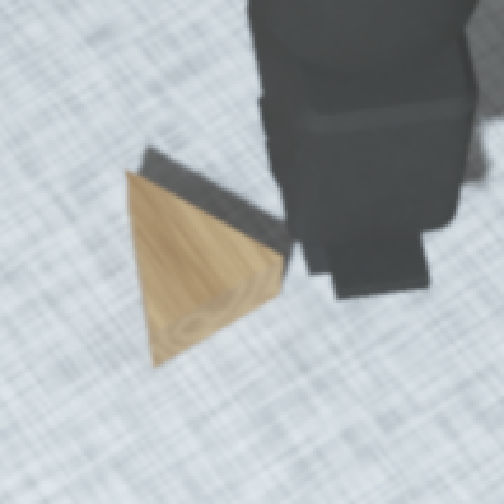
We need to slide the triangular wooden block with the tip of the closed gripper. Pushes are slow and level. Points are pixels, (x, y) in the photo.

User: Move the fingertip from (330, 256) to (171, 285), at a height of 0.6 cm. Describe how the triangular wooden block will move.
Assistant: It slides, and turns clockwise by about 50° (seen from above).
